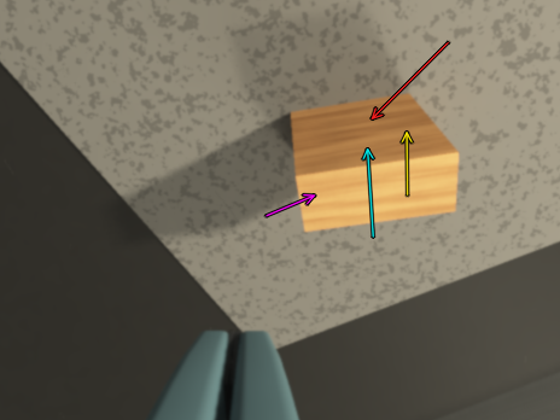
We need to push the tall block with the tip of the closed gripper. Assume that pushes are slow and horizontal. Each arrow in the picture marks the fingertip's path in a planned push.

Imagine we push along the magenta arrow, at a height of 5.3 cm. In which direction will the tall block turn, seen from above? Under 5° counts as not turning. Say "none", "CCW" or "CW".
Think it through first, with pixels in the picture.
The push goes from [266, 215] to [314, 195].
In the picture, it goes mostly right.
The center of mass is at [362, 155]. Projected to the push's height, it's at [369, 172].
The push's line passes through the center of mass.
Pushing right, through the center of mass, slides it with almost no turn.
Answer: none
